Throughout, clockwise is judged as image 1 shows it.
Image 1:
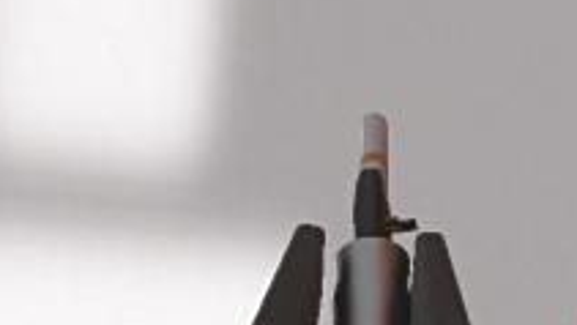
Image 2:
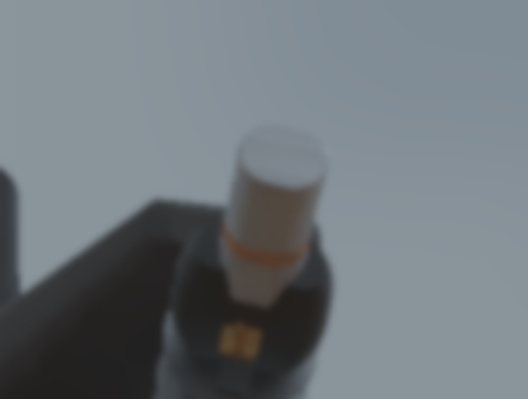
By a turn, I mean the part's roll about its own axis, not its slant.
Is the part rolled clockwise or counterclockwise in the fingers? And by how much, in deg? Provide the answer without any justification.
counterclockwise, 15 degrees

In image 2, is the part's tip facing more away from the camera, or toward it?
toward

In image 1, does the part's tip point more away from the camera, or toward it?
away

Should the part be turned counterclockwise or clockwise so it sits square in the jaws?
clockwise
